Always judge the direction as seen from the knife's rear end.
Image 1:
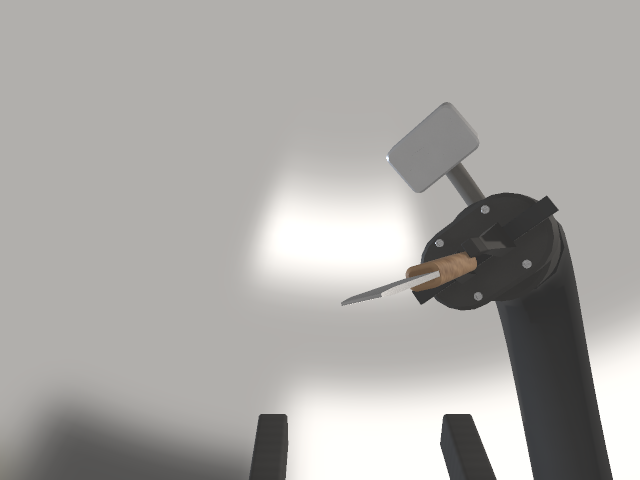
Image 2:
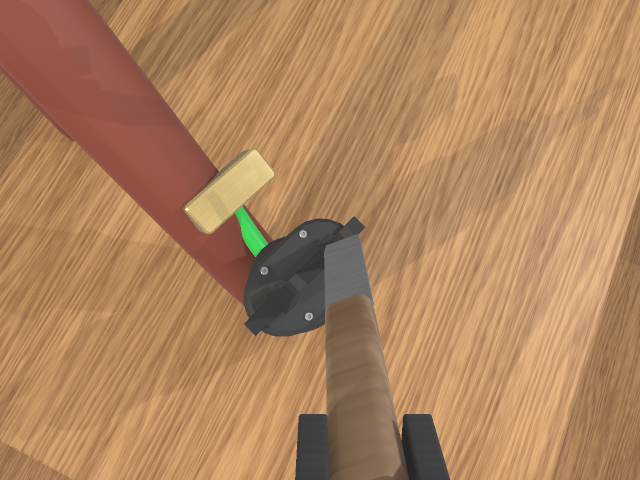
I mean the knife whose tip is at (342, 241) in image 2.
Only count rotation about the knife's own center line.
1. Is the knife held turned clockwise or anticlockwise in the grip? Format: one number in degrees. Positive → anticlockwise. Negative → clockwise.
21.3
